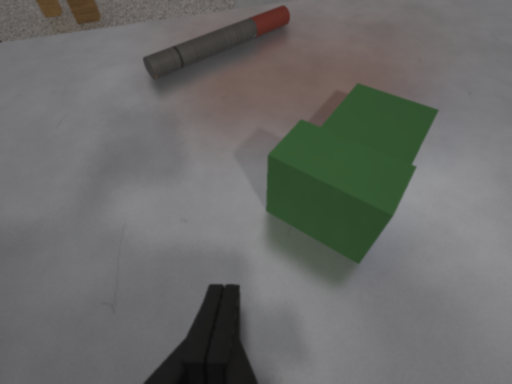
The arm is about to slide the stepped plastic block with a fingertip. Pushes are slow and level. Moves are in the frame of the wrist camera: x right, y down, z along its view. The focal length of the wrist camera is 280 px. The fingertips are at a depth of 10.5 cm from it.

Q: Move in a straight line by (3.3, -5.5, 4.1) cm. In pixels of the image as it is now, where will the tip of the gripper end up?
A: (296, 171)

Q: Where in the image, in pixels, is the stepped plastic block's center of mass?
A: (353, 161)

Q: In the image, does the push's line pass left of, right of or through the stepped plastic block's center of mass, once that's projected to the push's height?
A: Left of it

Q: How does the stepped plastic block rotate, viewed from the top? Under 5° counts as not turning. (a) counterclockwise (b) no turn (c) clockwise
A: c
